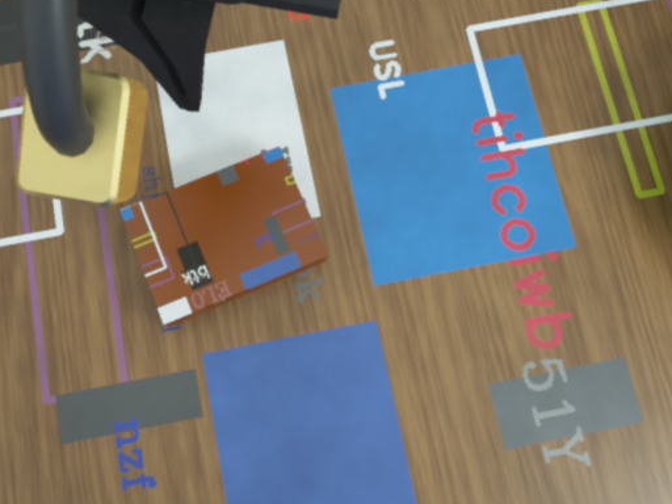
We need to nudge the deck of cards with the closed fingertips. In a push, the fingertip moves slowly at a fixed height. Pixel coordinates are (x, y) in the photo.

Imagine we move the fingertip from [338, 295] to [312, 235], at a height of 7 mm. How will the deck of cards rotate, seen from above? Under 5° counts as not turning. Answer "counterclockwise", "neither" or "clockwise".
counterclockwise
